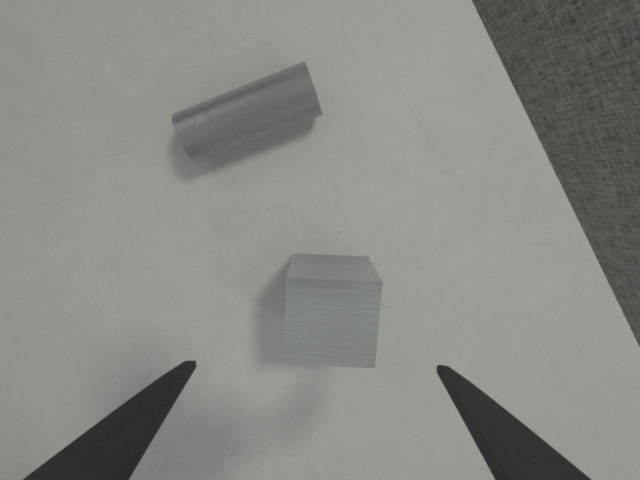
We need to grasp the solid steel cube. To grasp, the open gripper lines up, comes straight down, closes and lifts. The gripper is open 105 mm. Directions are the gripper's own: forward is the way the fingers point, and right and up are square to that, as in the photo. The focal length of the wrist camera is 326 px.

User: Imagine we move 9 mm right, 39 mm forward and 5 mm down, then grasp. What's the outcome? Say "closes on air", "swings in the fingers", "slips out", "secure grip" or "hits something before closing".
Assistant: closes on air

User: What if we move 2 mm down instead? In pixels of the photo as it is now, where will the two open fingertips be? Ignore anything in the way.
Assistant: [196, 367] and [436, 372]

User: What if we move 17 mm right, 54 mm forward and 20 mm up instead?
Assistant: [257, 279] and [436, 283]

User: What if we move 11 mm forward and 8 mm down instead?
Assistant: [205, 365] and [426, 370]

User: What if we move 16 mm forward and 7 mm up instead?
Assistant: [207, 330] and [426, 334]

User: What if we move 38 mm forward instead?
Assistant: [221, 323] and [412, 327]

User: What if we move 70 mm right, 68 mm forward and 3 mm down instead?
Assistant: [345, 308] and [507, 311]

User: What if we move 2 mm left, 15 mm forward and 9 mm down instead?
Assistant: [204, 362] and [419, 366]
